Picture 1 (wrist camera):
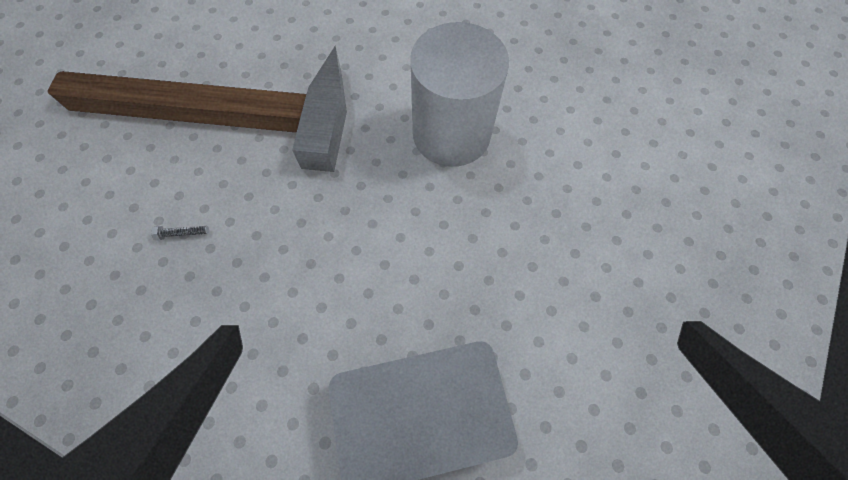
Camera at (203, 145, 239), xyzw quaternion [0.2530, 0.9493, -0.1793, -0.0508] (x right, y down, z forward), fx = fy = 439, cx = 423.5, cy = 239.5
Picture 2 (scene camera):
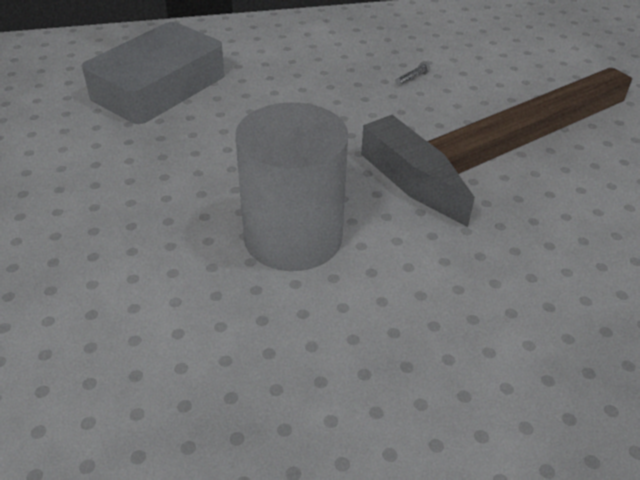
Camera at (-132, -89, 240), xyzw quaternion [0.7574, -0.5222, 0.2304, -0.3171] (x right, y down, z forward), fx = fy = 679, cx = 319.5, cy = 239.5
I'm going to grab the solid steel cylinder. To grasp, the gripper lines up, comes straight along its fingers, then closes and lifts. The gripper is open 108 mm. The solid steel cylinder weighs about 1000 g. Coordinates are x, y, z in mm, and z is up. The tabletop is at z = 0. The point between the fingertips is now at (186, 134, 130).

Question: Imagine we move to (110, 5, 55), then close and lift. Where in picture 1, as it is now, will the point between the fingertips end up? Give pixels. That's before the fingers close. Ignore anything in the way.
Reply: (442, 71)

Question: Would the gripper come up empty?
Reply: No.

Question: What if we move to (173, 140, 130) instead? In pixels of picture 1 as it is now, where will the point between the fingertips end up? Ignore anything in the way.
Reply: (520, 329)

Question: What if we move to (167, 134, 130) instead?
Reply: (524, 297)
